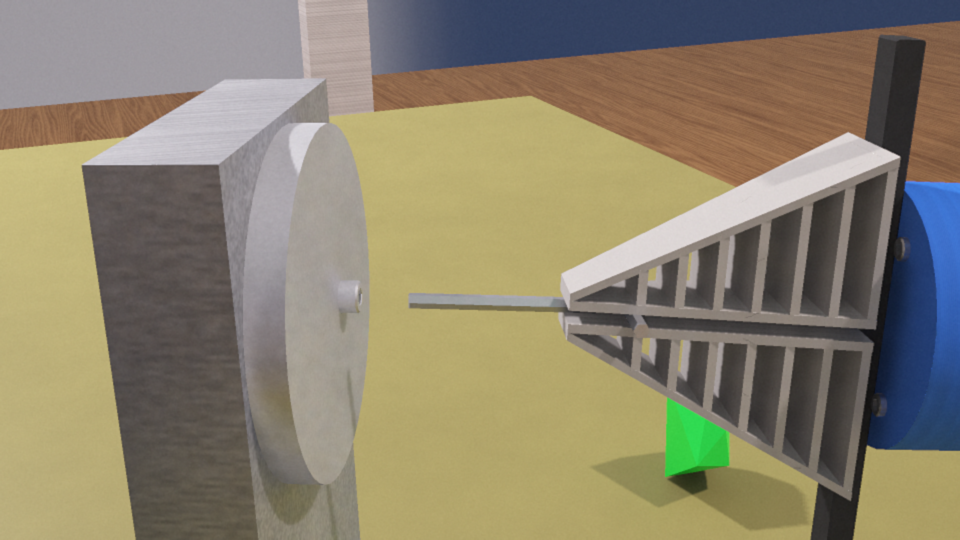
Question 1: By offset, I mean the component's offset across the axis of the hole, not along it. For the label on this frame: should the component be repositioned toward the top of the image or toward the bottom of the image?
Top

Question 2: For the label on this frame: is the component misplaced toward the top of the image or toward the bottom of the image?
Bottom

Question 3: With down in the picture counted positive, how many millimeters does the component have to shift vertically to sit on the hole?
-0.7 mm

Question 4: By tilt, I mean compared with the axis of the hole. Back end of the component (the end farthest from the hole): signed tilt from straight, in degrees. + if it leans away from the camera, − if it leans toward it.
10°

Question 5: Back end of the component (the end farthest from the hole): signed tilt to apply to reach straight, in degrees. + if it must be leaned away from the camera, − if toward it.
-10°

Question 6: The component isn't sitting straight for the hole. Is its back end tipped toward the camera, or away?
Away
